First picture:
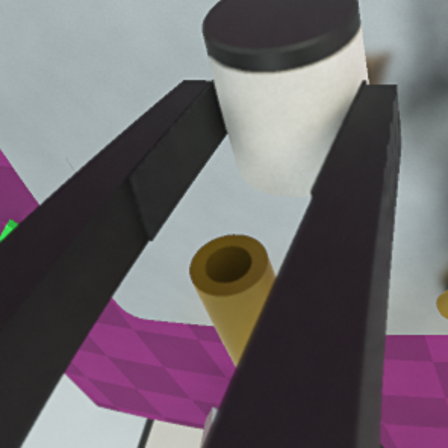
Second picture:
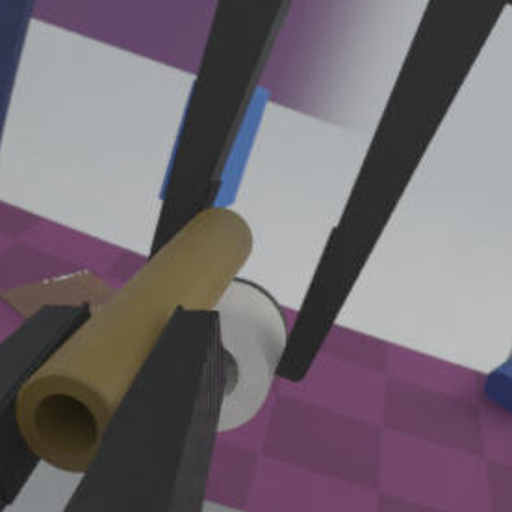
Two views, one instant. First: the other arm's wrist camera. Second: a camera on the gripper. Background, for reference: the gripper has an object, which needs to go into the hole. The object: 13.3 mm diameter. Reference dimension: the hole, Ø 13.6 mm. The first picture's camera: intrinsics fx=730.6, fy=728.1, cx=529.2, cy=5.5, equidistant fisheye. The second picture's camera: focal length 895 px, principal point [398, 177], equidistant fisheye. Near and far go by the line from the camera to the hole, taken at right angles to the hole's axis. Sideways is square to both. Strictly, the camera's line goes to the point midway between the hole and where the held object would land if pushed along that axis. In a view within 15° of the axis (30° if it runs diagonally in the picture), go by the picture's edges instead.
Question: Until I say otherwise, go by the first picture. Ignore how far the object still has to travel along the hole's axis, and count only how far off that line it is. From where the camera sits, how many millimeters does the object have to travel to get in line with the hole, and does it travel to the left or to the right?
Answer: 18.5 mm, to the right
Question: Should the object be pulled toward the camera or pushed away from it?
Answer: pushed
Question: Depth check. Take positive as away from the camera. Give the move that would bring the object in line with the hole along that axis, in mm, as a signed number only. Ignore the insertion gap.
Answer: +22.6
